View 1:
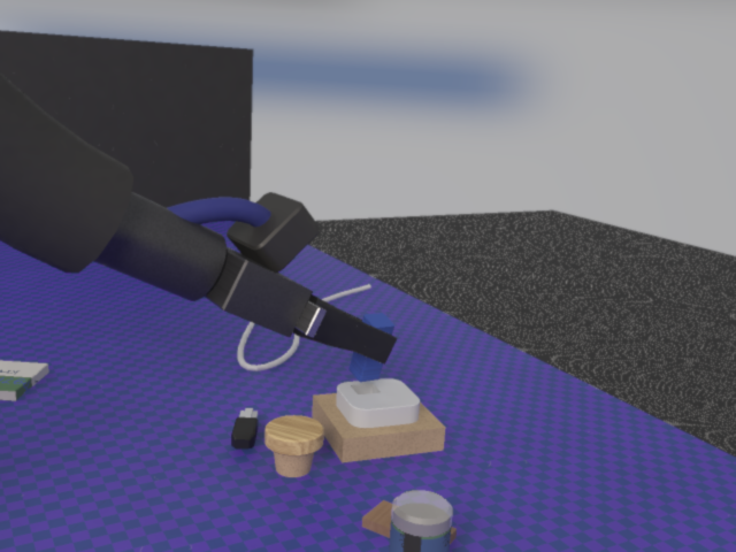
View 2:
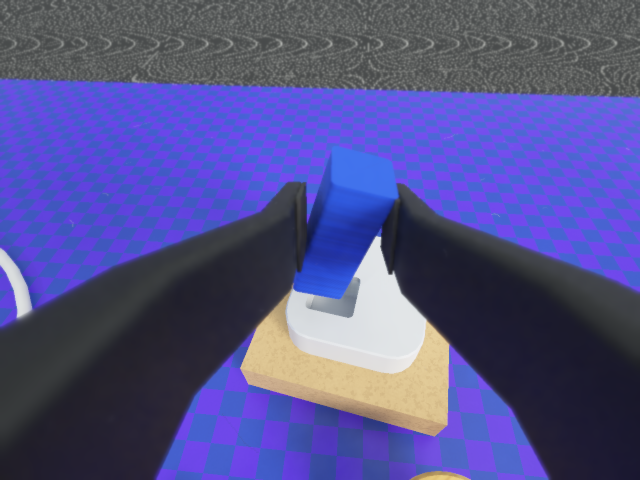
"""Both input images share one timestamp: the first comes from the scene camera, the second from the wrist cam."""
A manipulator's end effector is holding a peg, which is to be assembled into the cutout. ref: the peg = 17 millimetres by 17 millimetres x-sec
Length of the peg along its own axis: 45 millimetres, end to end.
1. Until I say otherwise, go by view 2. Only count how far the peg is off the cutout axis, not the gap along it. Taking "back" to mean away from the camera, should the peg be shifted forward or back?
forward
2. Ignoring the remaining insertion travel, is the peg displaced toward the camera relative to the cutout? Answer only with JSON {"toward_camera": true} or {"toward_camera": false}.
{"toward_camera": false}
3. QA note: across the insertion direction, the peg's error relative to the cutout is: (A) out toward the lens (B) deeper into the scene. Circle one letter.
B
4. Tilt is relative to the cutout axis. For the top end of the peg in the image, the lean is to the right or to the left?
right
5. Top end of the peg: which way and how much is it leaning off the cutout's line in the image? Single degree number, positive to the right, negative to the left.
16°
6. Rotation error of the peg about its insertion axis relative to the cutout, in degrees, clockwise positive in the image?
-12
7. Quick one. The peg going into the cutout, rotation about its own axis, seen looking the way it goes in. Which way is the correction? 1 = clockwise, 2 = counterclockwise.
1
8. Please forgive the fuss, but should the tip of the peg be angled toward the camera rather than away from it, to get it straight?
No
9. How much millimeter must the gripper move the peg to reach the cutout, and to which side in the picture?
5.3 mm to the right
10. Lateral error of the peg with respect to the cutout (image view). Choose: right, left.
Left
